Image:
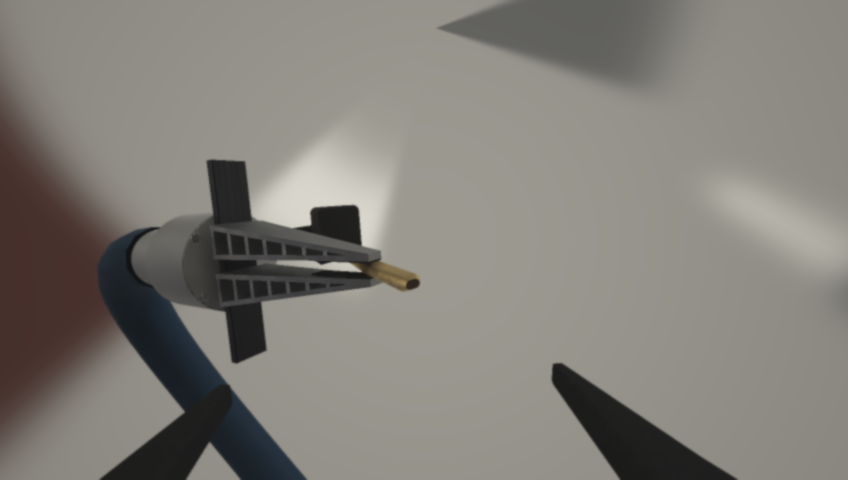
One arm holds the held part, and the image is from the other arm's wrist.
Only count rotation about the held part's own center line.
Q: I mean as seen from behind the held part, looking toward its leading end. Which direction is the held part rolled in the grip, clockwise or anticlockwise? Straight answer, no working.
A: Clockwise
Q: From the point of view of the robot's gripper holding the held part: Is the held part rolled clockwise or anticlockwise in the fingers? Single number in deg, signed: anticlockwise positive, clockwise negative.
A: -7.9
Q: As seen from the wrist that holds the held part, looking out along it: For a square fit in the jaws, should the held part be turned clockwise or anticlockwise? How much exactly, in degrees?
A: Anticlockwise, 7.9°
